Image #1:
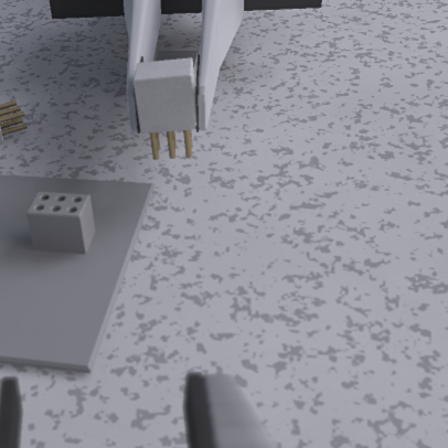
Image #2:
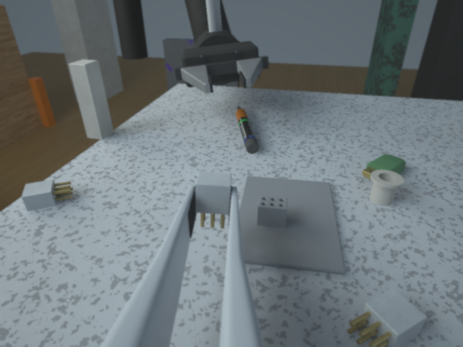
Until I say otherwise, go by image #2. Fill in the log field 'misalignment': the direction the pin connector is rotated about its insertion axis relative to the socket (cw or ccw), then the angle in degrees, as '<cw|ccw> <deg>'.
ccw 7.1
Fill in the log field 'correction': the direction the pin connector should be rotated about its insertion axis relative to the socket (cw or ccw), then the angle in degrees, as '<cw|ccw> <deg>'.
cw 7.1
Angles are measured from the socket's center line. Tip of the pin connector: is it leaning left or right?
Left.
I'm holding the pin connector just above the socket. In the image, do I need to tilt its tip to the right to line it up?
Yes
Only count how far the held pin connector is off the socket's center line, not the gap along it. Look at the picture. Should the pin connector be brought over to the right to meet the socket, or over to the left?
right
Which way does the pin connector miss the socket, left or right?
left
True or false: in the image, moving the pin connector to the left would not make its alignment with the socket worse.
False
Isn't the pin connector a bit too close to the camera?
Yes
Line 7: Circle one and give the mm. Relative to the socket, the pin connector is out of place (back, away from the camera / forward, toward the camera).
Forward, toward the camera, 23.2 mm
